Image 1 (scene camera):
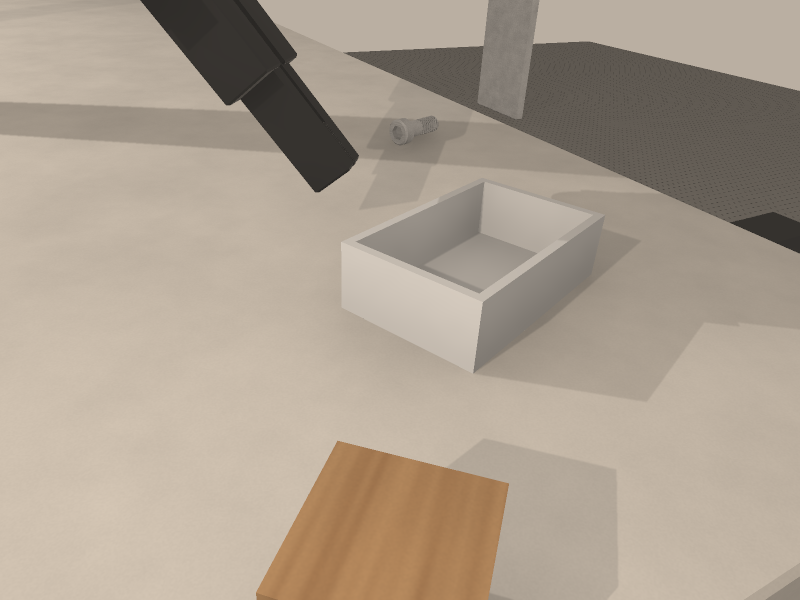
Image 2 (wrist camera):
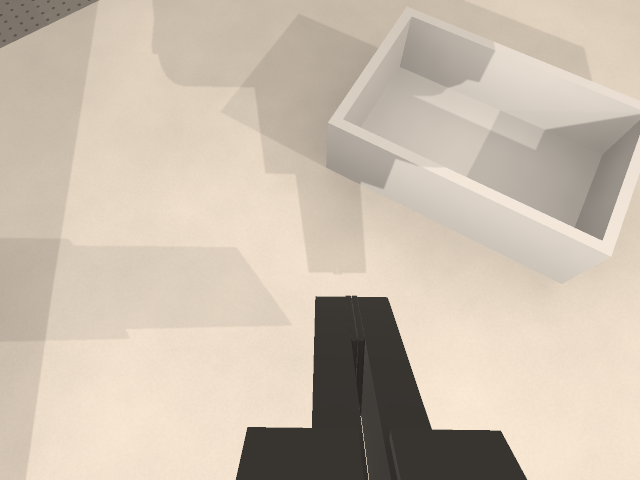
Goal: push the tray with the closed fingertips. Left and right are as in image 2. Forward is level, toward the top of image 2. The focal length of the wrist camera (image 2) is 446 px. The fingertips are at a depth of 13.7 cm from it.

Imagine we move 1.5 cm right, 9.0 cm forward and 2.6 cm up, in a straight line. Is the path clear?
Yes

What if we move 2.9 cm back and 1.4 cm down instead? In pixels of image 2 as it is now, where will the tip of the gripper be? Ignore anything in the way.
(349, 430)

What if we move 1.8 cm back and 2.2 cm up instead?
(358, 384)

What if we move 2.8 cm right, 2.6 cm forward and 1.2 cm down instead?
(425, 263)
